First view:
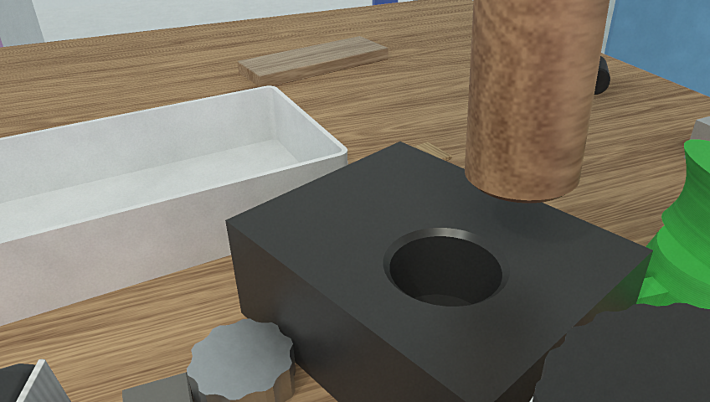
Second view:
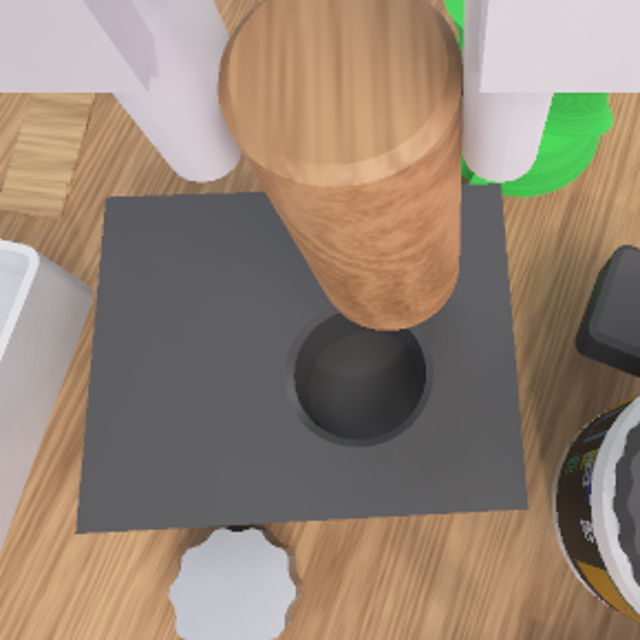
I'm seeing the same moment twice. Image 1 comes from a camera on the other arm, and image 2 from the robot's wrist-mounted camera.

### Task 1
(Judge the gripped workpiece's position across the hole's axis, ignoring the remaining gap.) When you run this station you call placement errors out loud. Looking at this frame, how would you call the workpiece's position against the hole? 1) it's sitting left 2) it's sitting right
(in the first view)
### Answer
2

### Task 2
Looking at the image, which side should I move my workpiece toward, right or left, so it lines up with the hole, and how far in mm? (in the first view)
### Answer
Left, 19 mm

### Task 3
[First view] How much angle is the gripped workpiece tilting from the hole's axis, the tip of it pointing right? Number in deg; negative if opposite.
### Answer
2

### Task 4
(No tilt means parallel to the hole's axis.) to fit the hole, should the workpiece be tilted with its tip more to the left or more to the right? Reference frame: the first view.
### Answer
left

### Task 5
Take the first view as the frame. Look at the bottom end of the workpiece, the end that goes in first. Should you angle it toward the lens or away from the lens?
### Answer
away

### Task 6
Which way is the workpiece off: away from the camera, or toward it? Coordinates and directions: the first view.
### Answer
away

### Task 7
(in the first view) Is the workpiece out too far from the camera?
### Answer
Yes
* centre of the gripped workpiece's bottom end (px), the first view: (520, 178)
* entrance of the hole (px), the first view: (445, 263)
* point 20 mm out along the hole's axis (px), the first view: (449, 208)
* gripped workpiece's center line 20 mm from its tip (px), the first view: (527, 113)
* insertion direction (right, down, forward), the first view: [0.02, 0.85, 0.53]
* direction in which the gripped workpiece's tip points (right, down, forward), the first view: [0.05, 0.87, 0.50]
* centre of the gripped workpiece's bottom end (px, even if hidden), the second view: (390, 265)
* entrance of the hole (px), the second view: (359, 371)
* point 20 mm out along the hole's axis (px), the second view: (352, 355)
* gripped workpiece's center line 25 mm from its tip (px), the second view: (379, 224)
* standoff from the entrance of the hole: 25 mm
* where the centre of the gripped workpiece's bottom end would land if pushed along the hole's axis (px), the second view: (393, 296)
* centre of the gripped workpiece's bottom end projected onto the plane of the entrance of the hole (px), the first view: (509, 249)
